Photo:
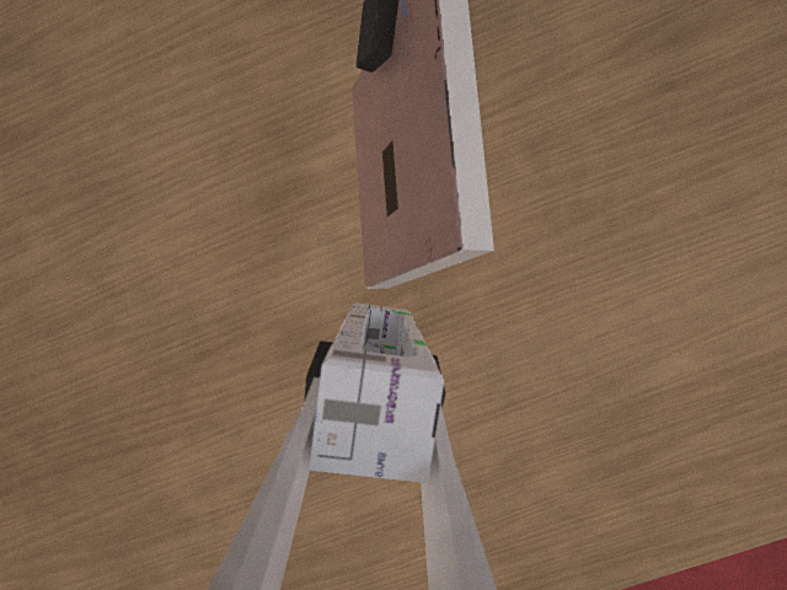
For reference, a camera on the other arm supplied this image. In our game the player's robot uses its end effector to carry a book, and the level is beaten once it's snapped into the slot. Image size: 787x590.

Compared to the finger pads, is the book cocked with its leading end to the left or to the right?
right

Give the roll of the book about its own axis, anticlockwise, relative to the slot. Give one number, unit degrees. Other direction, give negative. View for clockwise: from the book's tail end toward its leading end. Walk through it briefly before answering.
Across its leading end, its midline runs from (402, 274) to (428, 274)
Matched to the slot, that would run from (400, 275) to (430, 273)
So it's rolled about 22° anticlockwise
Answer: 22

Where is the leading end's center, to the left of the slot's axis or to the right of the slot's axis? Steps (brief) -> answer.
Leading end at (415, 274), slot at (386, 325)
Gap along the axis ≈ 21.0 mm
Pushed straight in, it lands at (407, 328)
Its miss has a component of 21.0 px to the right
Scale that way ≈ 2.62 px/mm
Offset = 21.0 / 2.62 = 8.0 mm
Answer: right

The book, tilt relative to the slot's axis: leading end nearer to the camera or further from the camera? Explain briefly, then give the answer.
If it were straight, the book would be seen about 87° from end-on
It's seen about 99° from end-on
Its tail end leans 99 - 87 = 12° further from the camera, so its leading end points nearer to the camera
Answer: nearer
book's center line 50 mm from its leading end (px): (405, 147)
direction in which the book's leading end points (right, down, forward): [0.07, 0.99, -0.11]
